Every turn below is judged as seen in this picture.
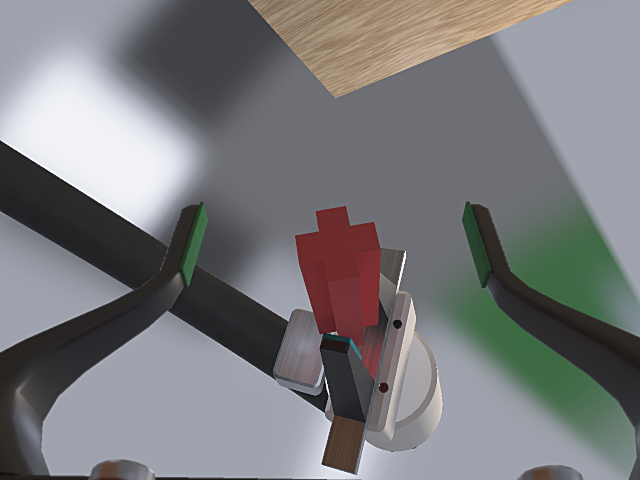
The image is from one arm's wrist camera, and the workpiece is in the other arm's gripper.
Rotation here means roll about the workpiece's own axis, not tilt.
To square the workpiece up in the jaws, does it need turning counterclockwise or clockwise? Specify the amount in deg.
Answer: 24 degrees clockwise
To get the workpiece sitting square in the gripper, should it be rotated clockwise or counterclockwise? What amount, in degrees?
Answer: 24 degrees clockwise
